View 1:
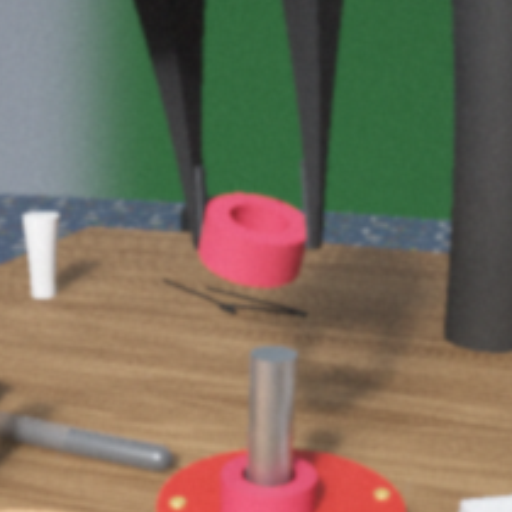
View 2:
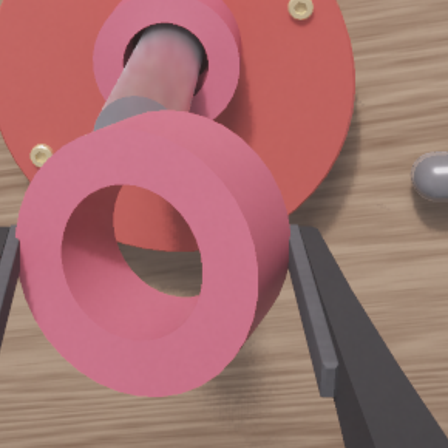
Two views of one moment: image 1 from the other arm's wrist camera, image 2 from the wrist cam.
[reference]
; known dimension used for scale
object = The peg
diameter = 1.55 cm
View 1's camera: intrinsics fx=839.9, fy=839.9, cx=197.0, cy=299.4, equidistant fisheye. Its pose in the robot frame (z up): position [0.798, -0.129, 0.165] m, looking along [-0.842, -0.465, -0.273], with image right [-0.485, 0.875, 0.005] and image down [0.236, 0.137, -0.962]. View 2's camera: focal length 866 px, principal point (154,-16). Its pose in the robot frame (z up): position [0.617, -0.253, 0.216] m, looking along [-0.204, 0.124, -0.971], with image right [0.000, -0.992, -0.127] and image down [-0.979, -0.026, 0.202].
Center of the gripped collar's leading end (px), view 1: (249,260)
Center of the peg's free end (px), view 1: (273,353)
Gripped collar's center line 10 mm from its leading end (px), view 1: (256,233)
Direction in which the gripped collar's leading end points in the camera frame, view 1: [-0.17, 0.83, 0.53]
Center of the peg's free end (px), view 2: (136,138)
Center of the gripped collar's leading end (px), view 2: (175,227)
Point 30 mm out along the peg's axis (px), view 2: (105,216)
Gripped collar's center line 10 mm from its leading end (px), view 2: (146,249)
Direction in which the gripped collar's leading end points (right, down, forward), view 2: [0.40, -0.02, 0.92]
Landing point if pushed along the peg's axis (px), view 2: (193,146)
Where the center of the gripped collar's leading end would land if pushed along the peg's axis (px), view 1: (247,347)
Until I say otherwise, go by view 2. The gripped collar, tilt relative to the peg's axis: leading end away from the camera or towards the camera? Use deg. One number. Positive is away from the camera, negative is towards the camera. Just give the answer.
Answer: 5
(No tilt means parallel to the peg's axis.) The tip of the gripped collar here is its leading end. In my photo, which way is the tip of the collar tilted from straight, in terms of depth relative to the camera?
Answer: Away from the camera
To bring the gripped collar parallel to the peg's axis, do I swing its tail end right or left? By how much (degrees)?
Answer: 18 degrees right
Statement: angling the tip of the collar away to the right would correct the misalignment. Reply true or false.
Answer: false
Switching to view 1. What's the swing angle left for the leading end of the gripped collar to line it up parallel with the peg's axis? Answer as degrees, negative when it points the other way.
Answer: -11
